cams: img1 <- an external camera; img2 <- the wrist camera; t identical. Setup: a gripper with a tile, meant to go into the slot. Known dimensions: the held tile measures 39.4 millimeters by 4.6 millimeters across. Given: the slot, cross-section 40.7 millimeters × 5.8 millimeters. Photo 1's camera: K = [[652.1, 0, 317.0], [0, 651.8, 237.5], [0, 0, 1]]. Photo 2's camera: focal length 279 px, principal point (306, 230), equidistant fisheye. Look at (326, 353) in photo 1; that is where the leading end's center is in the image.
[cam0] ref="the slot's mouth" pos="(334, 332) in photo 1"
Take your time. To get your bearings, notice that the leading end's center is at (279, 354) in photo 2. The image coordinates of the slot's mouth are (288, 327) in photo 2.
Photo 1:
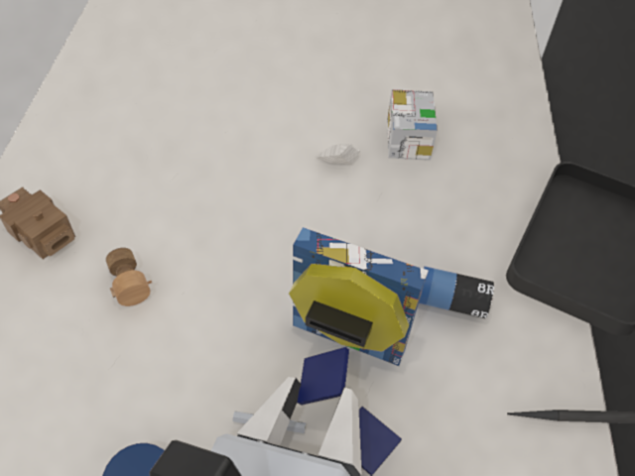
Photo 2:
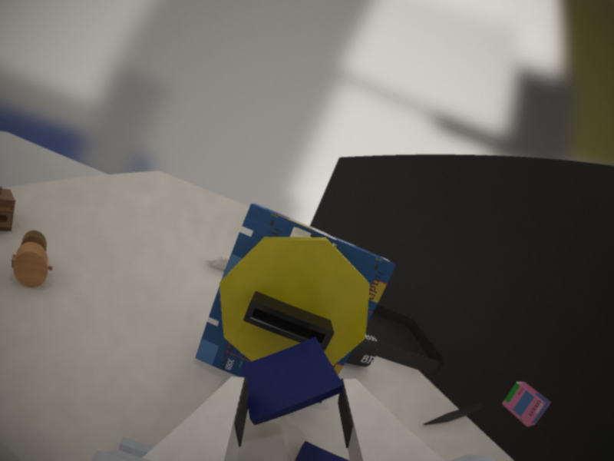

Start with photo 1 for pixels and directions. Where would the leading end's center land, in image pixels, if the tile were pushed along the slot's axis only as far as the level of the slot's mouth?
(333, 338)
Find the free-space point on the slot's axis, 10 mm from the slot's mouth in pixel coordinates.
(329, 343)
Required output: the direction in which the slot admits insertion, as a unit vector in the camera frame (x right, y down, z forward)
[0.38, -0.72, 0.58]
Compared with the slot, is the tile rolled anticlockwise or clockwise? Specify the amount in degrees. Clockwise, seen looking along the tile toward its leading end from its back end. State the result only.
40.7 deg anticlockwise
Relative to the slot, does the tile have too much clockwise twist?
No.
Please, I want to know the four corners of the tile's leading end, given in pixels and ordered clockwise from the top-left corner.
(304, 357), (345, 346), (349, 349), (307, 360)
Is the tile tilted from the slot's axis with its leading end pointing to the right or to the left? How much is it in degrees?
15.1 deg left
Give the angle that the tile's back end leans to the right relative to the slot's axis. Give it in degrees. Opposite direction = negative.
15.1
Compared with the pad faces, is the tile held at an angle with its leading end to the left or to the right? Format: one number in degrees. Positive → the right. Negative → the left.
-14.0
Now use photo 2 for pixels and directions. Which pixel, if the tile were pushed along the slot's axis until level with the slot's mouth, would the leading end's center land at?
(281, 341)
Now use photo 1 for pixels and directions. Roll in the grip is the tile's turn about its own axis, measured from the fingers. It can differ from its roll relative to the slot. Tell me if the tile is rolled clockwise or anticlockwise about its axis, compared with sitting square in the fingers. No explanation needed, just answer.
Anticlockwise
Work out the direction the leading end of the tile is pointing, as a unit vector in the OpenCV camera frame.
[0.13, -0.78, 0.62]
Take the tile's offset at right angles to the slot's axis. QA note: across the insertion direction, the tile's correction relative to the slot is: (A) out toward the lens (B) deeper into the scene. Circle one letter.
A
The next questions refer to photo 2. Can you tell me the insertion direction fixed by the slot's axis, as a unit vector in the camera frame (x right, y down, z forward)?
[-0.03, -0.11, 0.99]
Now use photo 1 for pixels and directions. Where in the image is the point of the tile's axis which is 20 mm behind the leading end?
(323, 378)
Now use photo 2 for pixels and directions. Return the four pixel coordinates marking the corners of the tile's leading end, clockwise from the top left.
(241, 364), (315, 336), (317, 343), (244, 370)
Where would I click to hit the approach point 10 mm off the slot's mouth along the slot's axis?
(288, 335)
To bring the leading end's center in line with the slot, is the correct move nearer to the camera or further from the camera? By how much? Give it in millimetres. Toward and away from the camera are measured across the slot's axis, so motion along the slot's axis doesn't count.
9 mm nearer
